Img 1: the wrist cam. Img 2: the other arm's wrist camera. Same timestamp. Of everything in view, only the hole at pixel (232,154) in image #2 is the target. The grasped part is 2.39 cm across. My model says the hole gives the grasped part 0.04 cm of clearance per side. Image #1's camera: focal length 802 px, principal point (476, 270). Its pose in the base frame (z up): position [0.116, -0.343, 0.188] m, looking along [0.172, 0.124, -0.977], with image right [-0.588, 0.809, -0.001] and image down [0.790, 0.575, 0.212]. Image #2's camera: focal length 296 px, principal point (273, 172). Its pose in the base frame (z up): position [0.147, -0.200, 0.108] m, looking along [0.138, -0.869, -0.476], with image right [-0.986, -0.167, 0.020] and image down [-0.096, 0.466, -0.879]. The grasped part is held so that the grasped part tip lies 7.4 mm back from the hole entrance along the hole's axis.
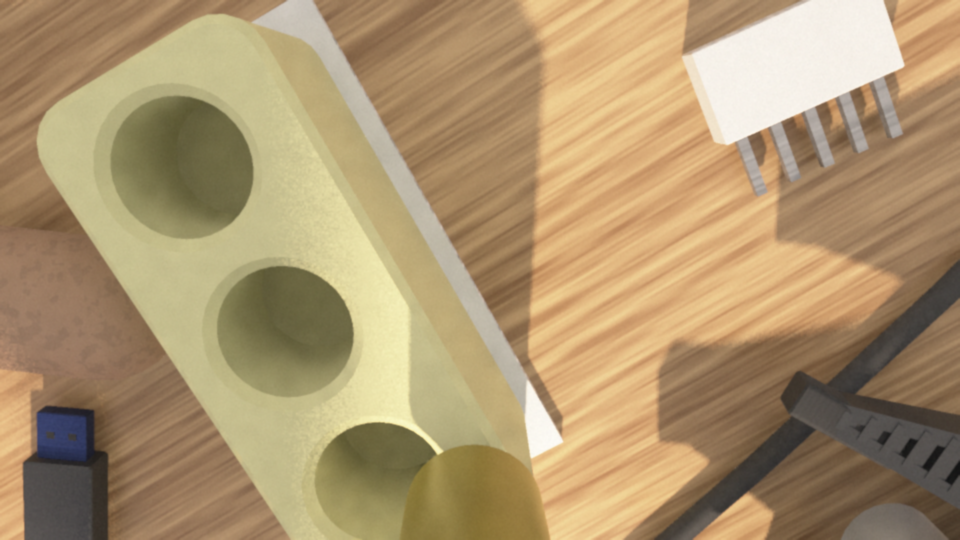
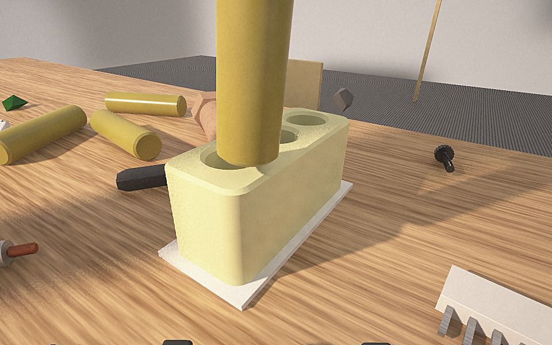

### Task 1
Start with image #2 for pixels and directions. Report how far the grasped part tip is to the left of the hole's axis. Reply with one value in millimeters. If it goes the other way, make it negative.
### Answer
-6.3

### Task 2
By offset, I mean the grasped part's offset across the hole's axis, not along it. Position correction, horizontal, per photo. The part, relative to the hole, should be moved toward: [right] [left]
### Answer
Left

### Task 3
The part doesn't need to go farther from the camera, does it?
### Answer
Yes, it does.

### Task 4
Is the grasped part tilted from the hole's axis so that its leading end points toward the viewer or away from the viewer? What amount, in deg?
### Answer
1° toward

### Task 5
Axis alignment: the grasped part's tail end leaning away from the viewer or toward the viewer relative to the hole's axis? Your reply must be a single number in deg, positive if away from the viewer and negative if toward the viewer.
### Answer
1

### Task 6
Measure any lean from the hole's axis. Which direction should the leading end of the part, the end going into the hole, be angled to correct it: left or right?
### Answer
right

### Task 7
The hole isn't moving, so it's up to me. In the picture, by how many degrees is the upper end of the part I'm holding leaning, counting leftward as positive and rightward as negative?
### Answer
-4°
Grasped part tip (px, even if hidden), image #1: (474, 506)
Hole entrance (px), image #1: (378, 488)
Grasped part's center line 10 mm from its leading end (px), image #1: (474, 532)
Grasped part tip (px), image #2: (247, 155)
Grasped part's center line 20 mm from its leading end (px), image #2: (250, 104)
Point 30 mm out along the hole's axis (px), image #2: (229, 86)
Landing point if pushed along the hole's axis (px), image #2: (248, 171)
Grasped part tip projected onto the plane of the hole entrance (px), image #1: (474, 486)

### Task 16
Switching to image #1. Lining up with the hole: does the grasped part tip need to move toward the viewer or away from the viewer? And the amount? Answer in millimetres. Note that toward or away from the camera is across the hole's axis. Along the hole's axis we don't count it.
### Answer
2.7 mm away
